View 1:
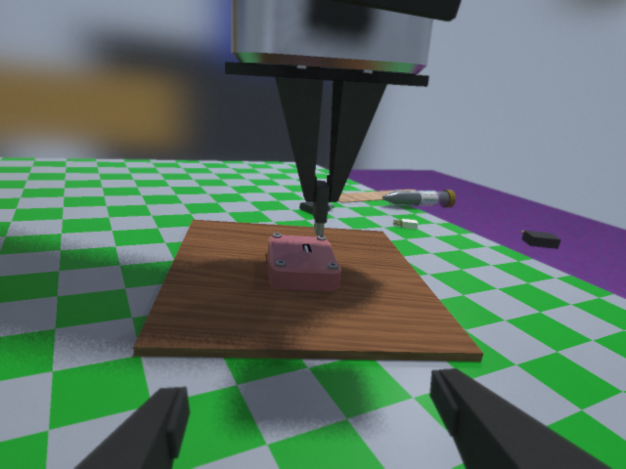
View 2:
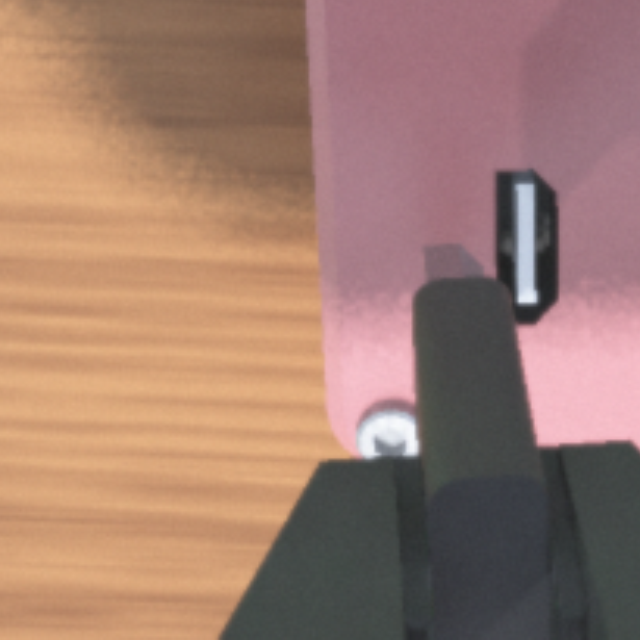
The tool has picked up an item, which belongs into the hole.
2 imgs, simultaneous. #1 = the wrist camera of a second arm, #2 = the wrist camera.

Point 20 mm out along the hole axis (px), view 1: [310, 217]
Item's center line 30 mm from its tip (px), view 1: [321, 185]
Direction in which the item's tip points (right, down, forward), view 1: [-0.06, 0.94, 0.33]
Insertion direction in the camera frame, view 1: [-0.11, 0.94, 0.33]
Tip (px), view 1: [318, 232]
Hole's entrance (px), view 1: [306, 247]
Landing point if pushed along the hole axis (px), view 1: [316, 248]

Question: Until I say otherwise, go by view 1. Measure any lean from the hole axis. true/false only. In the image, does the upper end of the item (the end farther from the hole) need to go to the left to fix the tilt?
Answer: false

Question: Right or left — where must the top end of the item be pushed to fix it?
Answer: It must be pushed to the right.
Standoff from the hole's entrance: 10.6 mm
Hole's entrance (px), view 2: [526, 248]
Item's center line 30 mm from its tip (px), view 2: [489, 604]

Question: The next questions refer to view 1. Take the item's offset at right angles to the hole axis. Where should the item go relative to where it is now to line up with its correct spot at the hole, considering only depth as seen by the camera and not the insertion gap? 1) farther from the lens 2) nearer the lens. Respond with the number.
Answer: 2
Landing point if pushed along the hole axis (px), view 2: [451, 249]
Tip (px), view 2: [454, 322]
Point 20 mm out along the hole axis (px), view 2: [544, 395]
